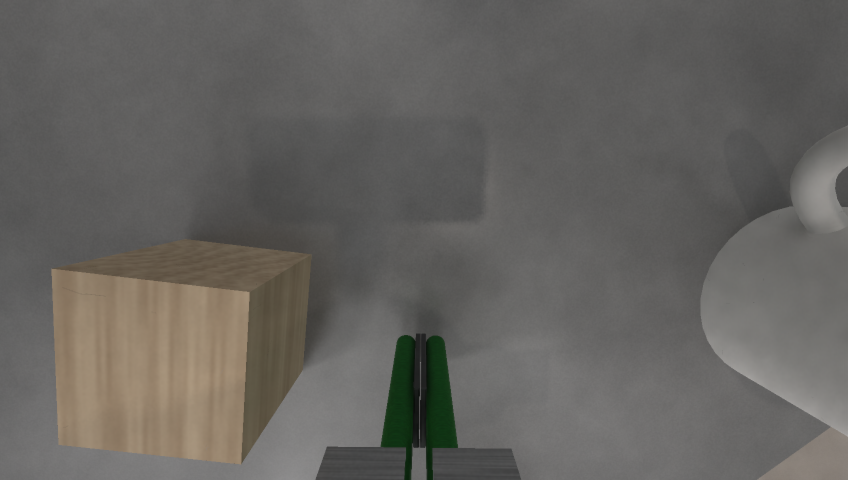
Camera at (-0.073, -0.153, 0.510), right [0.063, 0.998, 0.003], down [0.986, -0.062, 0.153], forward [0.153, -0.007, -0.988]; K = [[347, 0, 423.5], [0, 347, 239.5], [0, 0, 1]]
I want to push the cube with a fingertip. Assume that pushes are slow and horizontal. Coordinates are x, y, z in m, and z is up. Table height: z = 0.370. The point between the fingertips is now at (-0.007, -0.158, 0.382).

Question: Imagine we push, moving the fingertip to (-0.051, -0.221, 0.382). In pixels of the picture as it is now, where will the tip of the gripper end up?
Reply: (246, 257)

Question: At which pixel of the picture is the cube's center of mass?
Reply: (208, 332)

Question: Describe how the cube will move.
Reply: It slides, and turns counterclockwise by about 35° (seen from above).
